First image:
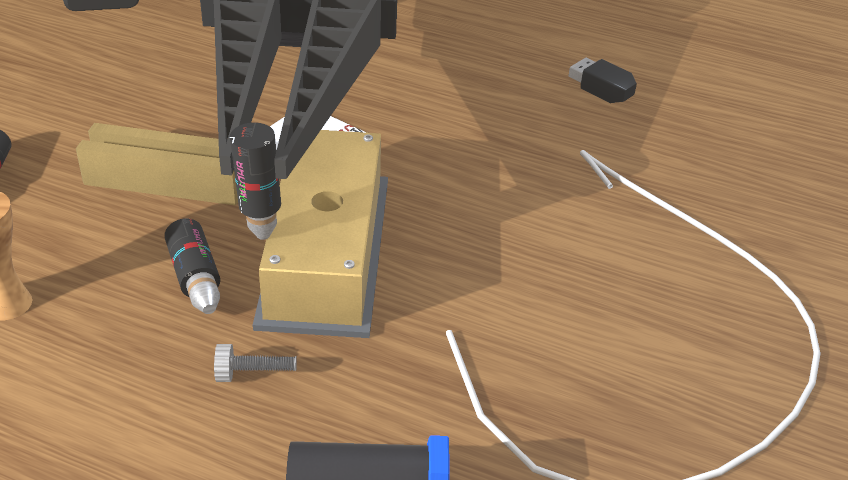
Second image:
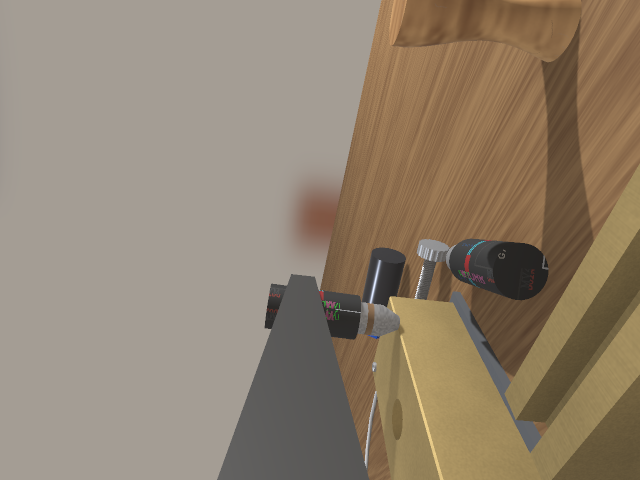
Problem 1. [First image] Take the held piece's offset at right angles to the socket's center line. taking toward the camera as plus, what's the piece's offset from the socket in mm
+20.4 mm

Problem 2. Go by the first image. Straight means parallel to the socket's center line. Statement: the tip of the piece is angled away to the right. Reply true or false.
true

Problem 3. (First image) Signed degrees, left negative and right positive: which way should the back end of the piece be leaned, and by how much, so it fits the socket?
+2°

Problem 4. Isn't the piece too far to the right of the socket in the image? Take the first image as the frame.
No

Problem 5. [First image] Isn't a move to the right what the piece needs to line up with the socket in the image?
Yes
